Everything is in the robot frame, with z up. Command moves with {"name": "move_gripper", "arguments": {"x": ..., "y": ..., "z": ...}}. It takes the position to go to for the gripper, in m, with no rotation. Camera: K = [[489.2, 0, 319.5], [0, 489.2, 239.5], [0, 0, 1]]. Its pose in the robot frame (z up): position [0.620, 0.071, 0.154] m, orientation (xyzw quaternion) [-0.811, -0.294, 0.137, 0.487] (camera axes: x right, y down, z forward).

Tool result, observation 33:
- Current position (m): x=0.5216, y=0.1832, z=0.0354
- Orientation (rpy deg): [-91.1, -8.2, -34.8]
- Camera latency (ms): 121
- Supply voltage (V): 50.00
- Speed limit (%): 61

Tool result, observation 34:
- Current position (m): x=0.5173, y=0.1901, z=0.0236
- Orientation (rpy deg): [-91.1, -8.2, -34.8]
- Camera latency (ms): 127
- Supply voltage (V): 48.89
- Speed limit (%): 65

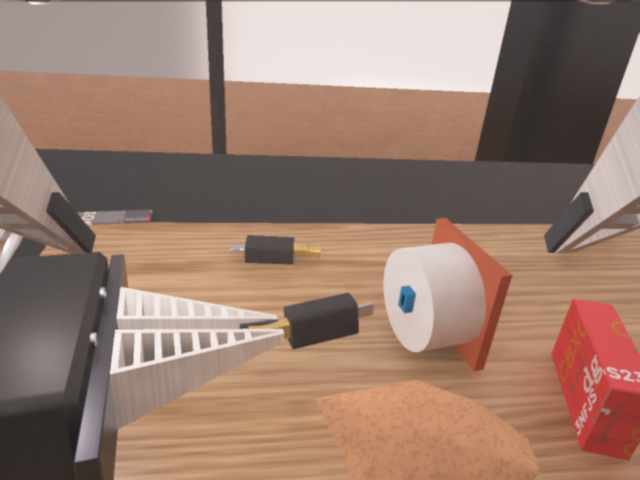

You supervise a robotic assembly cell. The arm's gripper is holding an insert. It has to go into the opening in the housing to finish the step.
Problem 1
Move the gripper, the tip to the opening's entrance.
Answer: {"name": "move_gripper", "arguments": {"x": 0.5239, "y": 0.2050, "z": 0.0233}}
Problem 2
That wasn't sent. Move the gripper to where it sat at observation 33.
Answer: {"name": "move_gripper", "arguments": {"x": 0.5216, "y": 0.1832, "z": 0.0354}}
